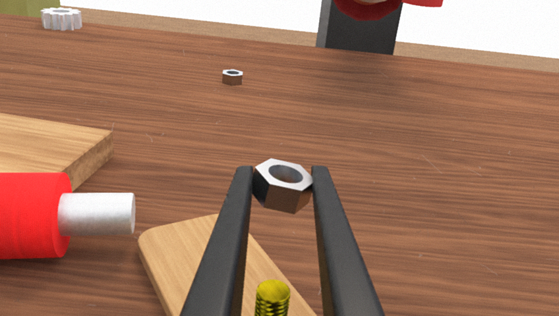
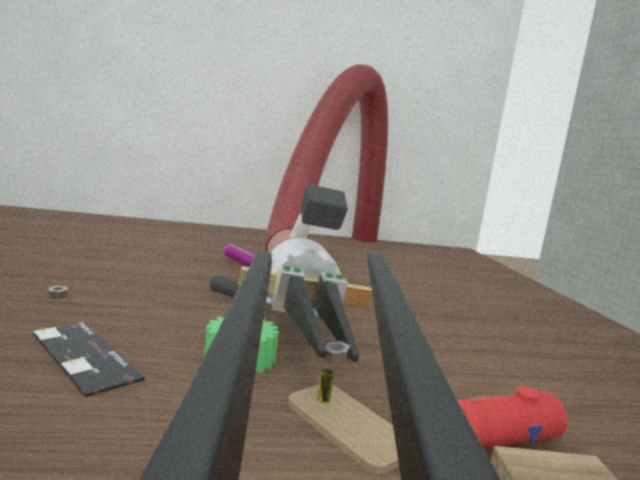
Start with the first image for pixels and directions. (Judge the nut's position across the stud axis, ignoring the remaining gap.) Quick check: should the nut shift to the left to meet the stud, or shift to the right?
It should shift to the right.
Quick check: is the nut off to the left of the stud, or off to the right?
It's off to the left.
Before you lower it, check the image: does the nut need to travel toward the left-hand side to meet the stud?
No
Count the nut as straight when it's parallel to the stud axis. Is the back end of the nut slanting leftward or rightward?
It slants rightward.
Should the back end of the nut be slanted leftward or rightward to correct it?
It should be slanted leftward.
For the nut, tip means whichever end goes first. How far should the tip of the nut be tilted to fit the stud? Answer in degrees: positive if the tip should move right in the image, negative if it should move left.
+8°
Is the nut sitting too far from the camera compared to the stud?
Yes
